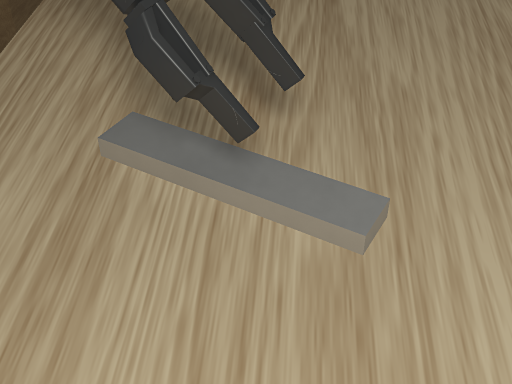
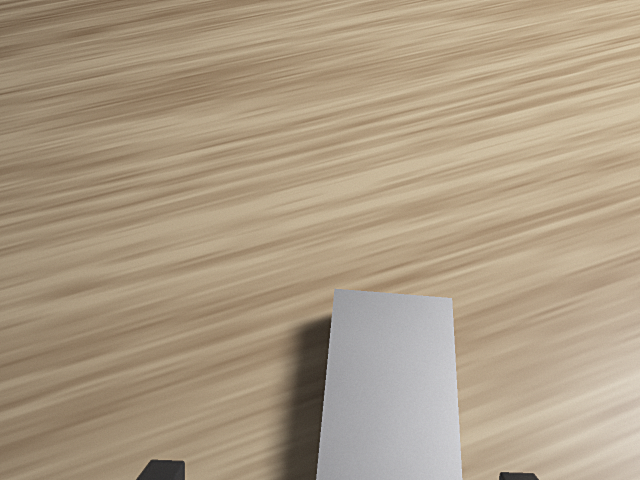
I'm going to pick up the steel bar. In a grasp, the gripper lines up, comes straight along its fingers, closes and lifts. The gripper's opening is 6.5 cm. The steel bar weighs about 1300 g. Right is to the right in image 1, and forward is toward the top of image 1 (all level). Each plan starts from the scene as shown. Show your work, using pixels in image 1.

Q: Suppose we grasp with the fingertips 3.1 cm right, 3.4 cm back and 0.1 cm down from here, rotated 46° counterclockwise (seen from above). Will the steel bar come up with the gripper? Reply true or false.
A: Open fingertips: (303, 112) and (344, 167)
Their height above the table: 6.4 cm
Way in: clear.
Between the pads: nothing. They close 5.8 cm short of it.
Answer: false

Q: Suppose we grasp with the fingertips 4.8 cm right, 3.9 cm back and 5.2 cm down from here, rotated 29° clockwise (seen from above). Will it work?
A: Open fingertips: (305, 221) and (378, 186)
Their height above the table: 1.3 cm
Way in: a finger hits the steel bar at (290, 205).
Answer: No
